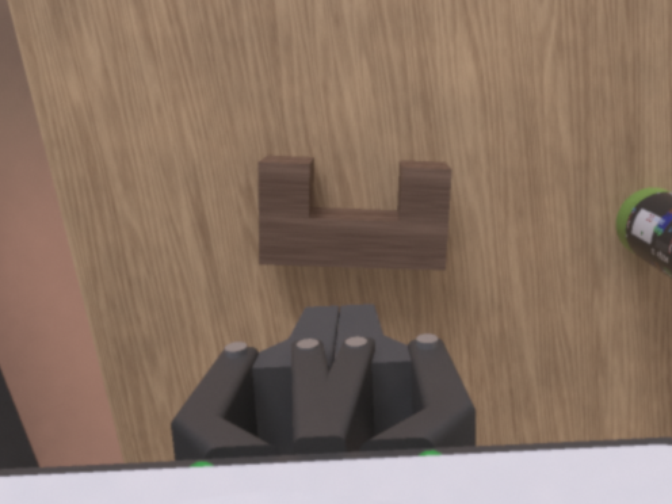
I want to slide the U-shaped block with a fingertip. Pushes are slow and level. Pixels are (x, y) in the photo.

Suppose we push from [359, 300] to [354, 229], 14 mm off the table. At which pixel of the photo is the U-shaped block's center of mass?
[354, 219]

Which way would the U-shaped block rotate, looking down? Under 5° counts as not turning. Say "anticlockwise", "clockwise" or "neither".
neither
